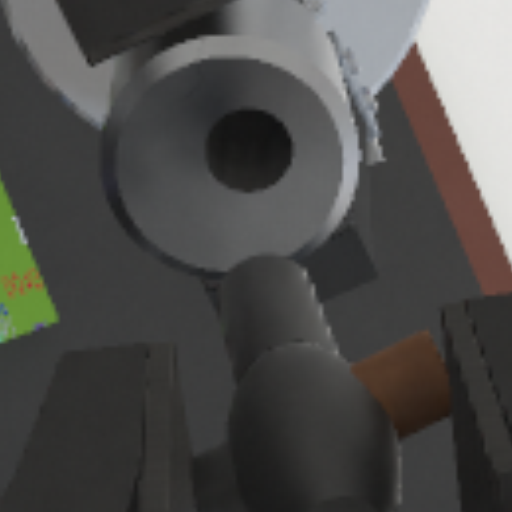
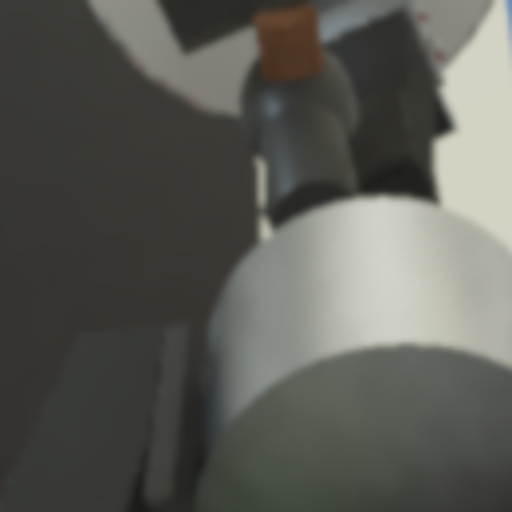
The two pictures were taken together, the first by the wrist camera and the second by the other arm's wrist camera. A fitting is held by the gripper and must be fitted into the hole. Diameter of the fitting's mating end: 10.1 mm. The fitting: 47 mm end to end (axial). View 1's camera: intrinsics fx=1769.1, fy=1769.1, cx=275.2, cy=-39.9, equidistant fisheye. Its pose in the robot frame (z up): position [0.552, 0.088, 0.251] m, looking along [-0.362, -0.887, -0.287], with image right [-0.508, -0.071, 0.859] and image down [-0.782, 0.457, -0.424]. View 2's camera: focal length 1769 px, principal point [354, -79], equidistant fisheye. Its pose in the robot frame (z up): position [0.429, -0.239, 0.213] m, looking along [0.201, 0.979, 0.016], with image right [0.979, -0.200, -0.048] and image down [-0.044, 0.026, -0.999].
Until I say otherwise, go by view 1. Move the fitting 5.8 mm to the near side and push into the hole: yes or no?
No. Swing the fitting's tail end 5 degrees left, pivoting on its tip. Then make that move, and slide it straight in.
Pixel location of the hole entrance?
[248, 150]
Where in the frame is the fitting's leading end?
[264, 297]
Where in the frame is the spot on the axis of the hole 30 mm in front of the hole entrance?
[256, 244]
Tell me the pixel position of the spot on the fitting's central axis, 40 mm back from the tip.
[326, 491]
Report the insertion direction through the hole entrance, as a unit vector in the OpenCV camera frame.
[-0.04, -0.21, 0.98]
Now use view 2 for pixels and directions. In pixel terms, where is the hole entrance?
[382, 318]
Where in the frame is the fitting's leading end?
[316, 221]
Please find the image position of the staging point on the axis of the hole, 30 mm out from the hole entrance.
[367, 201]
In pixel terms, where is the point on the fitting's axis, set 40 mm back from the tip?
[293, 85]
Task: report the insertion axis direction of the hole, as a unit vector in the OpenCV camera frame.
[0.04, 0.20, -0.98]
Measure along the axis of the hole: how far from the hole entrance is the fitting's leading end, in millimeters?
30.2 mm
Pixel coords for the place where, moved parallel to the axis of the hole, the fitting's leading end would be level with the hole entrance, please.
[323, 341]
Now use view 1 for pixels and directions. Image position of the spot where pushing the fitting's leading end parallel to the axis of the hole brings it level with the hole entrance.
[256, 196]
